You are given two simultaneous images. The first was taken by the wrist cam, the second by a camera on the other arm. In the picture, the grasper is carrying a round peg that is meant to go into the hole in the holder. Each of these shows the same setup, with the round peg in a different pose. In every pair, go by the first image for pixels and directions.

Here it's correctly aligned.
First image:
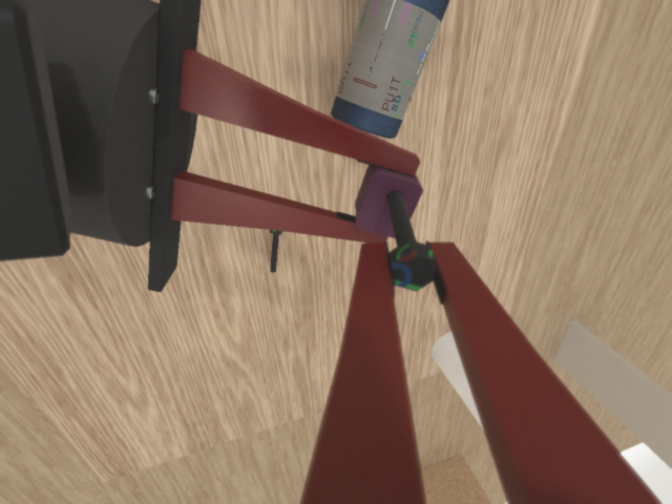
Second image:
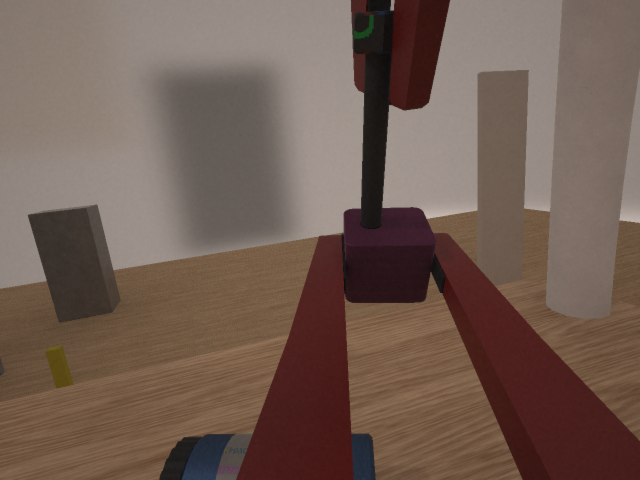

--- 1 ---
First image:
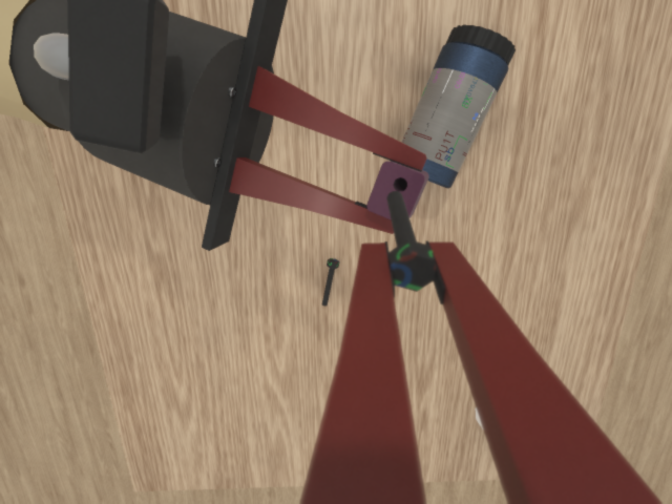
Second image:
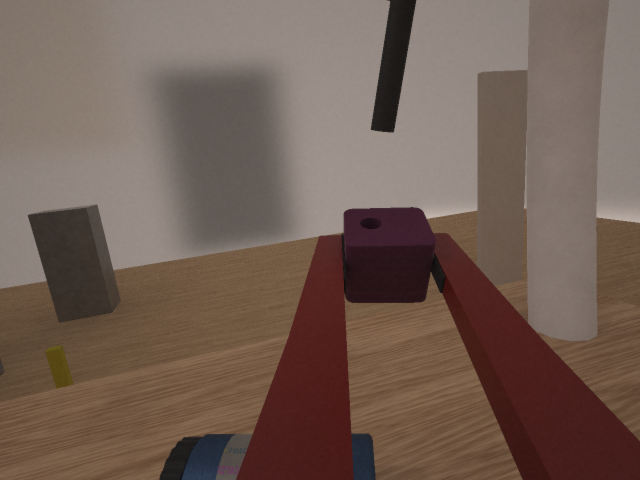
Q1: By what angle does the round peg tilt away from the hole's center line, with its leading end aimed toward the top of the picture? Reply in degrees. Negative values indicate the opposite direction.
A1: 15
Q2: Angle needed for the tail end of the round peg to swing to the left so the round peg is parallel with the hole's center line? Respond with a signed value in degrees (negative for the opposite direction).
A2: 16
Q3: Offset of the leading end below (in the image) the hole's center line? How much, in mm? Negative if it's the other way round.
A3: 3
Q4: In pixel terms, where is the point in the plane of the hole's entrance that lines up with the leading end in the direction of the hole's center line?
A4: (404, 191)
